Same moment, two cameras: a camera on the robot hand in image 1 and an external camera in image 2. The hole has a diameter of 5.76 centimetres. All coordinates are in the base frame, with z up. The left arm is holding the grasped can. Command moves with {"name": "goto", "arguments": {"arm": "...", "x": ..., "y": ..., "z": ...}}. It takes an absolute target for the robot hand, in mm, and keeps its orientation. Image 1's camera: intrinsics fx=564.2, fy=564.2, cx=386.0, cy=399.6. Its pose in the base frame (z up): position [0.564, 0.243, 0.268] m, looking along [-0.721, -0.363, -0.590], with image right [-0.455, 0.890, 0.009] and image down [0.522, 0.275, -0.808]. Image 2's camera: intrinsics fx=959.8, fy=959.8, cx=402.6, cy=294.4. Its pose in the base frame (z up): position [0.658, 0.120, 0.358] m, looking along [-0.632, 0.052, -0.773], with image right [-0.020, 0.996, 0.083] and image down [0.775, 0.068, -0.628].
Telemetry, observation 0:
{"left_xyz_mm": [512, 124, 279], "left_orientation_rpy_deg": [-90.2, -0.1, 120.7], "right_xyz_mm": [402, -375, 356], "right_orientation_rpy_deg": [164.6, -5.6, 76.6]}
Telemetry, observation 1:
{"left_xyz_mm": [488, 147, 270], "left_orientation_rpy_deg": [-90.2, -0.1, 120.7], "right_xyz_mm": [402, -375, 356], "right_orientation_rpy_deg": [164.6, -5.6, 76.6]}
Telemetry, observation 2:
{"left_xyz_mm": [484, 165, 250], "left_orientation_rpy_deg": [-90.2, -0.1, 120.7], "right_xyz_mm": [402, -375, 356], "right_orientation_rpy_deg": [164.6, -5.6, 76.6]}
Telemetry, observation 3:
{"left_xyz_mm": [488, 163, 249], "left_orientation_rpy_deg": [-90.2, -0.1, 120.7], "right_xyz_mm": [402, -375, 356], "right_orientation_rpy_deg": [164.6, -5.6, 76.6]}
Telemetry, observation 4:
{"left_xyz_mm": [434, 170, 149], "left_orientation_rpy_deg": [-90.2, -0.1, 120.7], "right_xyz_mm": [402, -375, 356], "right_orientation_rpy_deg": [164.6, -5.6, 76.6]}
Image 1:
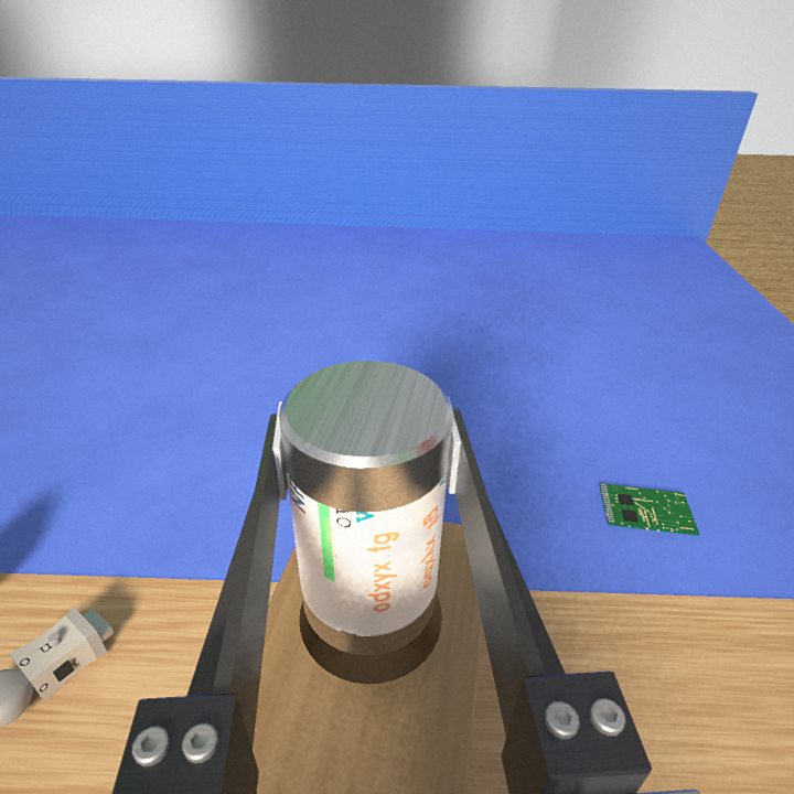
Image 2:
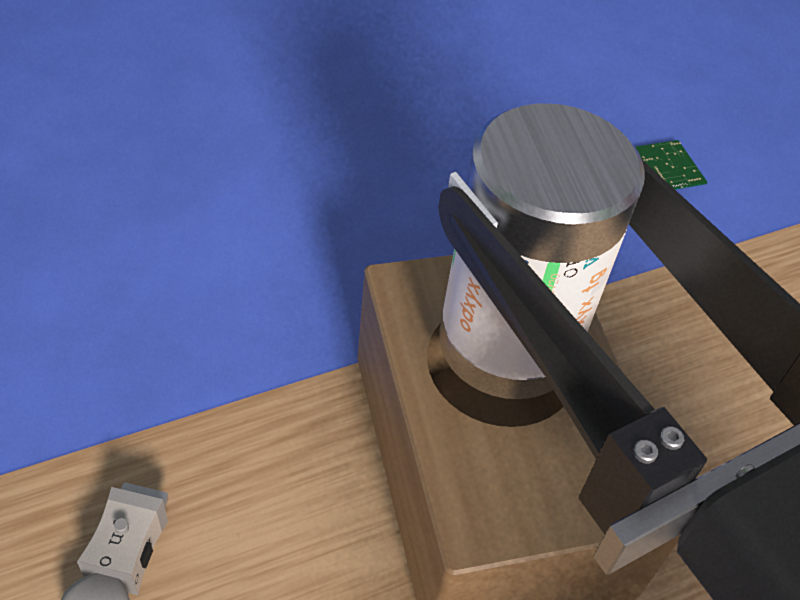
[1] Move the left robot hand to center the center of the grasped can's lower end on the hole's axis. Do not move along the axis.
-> {"name": "goto", "arguments": {"arm": "left", "x": 433, "y": 170, "z": 149}}
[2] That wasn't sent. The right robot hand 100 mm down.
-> {"name": "goto", "arguments": {"arm": "right", "x": 402, "y": -375, "z": 256}}
